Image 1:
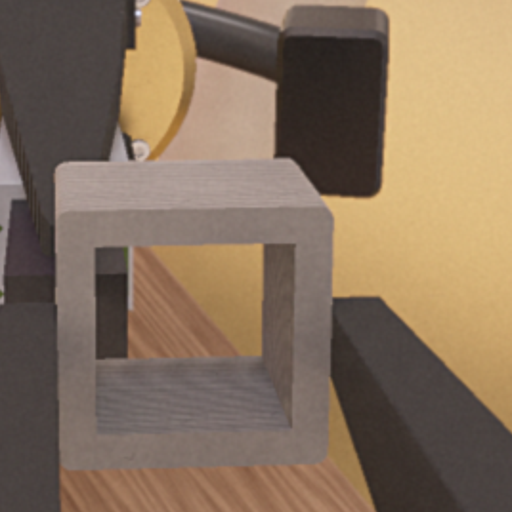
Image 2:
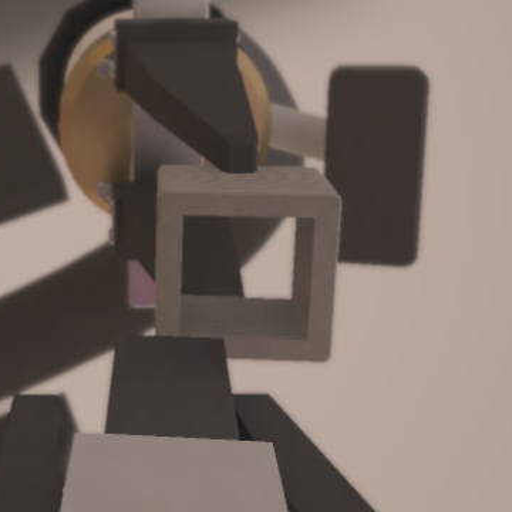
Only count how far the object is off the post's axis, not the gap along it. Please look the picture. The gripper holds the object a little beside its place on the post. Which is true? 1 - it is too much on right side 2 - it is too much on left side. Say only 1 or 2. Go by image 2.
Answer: 1
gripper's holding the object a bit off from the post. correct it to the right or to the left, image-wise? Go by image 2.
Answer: to the left
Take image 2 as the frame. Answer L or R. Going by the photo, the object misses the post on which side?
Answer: R
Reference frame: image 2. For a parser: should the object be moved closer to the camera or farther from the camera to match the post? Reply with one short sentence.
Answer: It should be moved farther from the camera.
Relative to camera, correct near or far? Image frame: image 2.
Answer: Far
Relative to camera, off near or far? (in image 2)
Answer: Near
